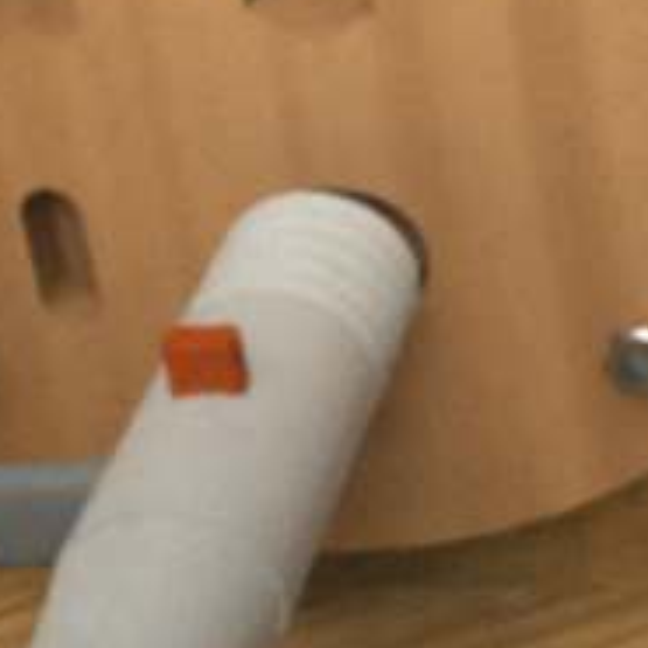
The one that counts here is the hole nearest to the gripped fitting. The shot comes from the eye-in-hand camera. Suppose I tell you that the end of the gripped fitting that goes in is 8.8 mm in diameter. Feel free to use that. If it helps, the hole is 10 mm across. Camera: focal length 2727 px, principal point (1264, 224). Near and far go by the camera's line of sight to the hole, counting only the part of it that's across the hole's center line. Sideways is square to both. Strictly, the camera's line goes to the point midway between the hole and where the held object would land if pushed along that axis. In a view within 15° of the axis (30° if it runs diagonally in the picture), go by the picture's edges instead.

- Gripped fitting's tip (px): (336, 240)
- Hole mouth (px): (354, 255)
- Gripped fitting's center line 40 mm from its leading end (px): (184, 571)
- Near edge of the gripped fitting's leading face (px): (362, 195)
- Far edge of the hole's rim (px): (325, 306)
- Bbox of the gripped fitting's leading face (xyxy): [275, 188, 397, 292]
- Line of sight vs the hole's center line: 33 deg
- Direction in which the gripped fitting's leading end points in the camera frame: [-0.08, -0.47, 0.88]
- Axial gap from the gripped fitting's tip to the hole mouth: 3 mm
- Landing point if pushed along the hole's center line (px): (349, 219)
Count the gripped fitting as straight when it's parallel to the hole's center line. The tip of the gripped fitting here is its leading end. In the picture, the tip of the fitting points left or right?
left
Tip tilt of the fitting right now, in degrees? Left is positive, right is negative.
+3°
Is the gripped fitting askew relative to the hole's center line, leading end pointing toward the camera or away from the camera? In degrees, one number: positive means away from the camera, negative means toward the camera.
+2
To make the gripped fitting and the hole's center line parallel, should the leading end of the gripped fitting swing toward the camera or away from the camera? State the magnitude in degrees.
Toward, 2 deg
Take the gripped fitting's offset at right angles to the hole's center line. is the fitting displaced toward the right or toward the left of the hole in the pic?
toward the left
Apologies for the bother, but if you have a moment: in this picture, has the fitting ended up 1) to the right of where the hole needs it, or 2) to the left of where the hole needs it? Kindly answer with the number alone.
2
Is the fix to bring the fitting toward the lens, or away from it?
Away from the lens, 2 mm.
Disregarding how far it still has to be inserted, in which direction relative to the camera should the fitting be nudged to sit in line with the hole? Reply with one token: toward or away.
away
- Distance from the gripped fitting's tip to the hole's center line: 3 mm
